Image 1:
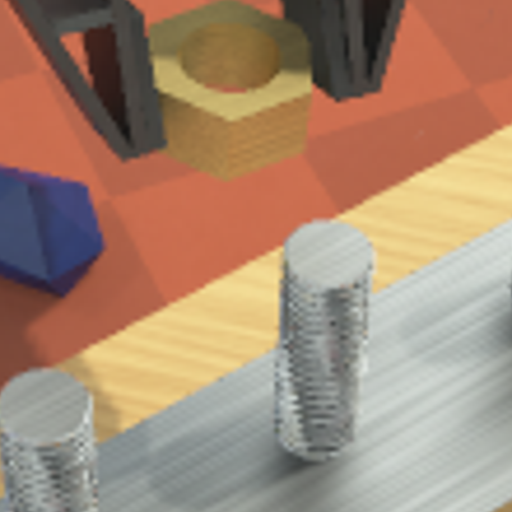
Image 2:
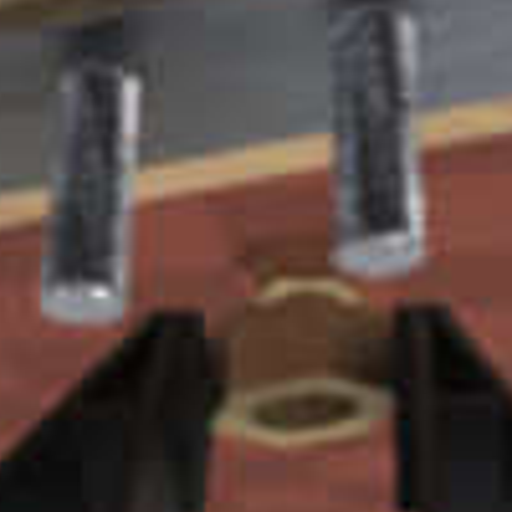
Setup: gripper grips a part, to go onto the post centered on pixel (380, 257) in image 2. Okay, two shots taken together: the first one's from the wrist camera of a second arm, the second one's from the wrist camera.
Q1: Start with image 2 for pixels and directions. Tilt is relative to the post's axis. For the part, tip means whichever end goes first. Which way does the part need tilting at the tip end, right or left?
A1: Right

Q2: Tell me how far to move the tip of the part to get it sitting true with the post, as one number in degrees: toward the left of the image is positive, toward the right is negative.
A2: -4°

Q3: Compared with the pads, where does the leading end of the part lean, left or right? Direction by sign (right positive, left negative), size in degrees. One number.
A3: -5

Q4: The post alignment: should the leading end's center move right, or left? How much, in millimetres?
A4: 10 mm right

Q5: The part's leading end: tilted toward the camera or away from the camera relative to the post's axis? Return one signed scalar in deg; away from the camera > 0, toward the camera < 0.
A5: 0

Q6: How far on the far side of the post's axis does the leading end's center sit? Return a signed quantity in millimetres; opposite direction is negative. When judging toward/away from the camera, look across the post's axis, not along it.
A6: -12

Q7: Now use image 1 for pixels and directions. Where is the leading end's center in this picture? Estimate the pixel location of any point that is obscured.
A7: [223, 119]

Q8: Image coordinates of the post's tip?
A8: [328, 251]

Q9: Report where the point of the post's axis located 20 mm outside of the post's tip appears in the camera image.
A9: [337, 138]

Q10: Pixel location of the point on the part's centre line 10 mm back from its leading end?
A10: [230, 58]

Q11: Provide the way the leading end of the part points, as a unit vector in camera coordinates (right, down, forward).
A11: [-0.03, 0.64, 0.76]

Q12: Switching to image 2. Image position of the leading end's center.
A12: [297, 330]

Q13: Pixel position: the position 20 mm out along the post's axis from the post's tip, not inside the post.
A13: [385, 403]

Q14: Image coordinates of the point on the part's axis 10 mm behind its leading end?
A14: [303, 411]

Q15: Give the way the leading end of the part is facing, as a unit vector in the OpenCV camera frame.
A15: [-0.11, -0.89, 0.44]

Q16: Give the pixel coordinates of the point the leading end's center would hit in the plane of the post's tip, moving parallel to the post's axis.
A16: [296, 216]

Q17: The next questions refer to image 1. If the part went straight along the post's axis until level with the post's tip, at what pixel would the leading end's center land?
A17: [222, 203]

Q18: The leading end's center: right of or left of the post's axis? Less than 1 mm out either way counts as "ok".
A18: Left
